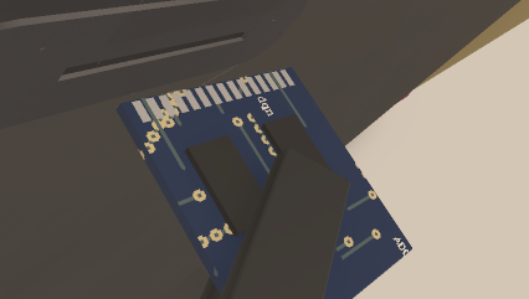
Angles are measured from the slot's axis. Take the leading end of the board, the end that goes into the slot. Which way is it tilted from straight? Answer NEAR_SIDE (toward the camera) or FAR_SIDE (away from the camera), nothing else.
FAR_SIDE
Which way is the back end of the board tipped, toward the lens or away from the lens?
Toward the lens
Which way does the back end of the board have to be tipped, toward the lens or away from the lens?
Away from the lens
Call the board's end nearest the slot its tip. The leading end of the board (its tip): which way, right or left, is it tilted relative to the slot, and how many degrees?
Right, 4°
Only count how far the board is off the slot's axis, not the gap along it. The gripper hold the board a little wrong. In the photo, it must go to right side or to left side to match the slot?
Left side
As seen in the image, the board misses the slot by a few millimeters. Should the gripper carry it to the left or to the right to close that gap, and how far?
To the left, 2.7 mm
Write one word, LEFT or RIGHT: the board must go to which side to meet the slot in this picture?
LEFT
